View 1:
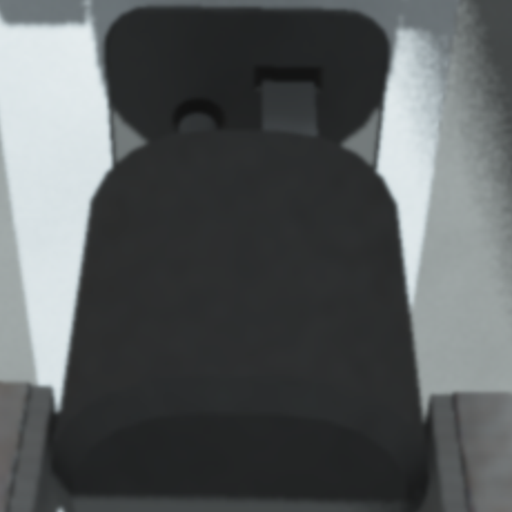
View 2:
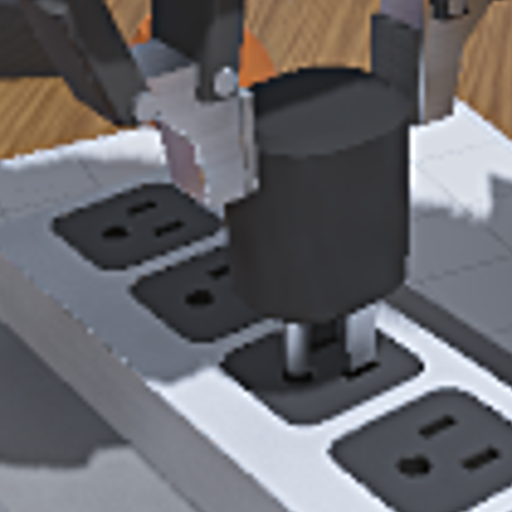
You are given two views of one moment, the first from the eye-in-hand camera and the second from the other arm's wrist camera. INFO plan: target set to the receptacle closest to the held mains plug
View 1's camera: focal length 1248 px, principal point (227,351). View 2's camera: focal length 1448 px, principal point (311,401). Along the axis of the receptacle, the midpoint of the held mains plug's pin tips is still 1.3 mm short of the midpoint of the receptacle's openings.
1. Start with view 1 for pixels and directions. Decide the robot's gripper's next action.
It's lined up and straight, so slide it straight in.
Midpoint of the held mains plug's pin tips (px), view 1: (244,127)
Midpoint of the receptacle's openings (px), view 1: (245,121)
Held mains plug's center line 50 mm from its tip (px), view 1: (240,432)
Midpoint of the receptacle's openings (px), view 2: (321,364)
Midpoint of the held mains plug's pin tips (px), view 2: (321,359)
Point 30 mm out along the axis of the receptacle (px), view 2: (316,240)
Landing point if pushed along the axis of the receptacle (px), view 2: (321,364)
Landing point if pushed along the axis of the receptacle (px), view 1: (245,121)
